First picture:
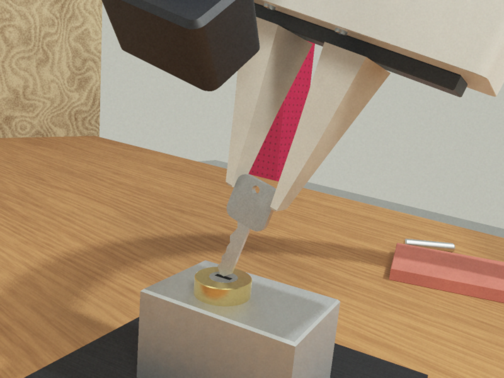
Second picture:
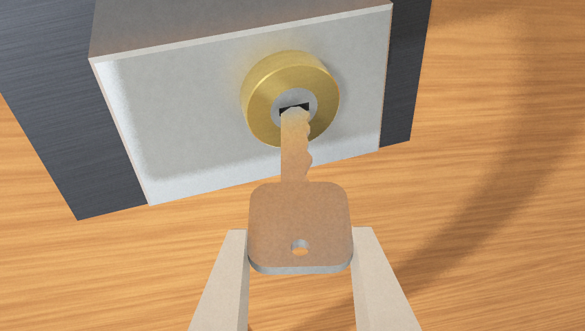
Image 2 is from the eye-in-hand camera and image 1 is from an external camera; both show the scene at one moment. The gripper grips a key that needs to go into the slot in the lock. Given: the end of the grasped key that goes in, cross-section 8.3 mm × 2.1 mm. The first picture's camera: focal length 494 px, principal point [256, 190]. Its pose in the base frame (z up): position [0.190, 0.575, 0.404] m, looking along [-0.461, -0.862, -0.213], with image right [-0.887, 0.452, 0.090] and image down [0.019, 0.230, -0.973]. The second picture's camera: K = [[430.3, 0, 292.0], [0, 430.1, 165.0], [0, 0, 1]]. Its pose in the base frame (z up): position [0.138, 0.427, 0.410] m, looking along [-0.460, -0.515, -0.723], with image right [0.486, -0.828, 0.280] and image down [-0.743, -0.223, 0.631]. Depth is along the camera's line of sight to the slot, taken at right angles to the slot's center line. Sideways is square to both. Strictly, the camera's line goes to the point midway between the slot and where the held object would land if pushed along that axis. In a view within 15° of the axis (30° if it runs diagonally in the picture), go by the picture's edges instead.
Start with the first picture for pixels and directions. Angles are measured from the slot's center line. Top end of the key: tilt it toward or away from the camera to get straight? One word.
away

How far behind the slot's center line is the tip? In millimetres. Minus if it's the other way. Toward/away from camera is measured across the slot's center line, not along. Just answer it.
-0.8

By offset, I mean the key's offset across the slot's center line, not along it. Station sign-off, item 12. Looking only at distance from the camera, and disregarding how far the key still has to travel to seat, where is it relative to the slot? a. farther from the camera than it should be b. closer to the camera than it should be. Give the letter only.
b

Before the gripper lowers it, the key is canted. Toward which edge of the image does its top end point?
Right

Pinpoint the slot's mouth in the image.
[223, 277]

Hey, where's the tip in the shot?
[222, 274]

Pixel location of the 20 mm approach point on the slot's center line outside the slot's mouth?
[226, 238]

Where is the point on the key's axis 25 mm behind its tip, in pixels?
[240, 230]

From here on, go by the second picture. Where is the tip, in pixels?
[295, 109]

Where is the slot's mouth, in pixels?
[294, 109]

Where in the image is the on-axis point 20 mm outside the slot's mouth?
[316, 151]

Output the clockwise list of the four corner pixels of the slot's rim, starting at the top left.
[278, 108], [308, 102], [309, 110], [279, 116]

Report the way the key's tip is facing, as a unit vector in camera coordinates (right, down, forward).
[-0.02, -0.74, 0.68]

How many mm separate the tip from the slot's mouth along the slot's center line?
1.5 mm

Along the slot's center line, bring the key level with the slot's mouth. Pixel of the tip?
[293, 106]

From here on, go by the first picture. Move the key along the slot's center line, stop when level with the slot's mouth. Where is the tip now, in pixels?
[222, 277]
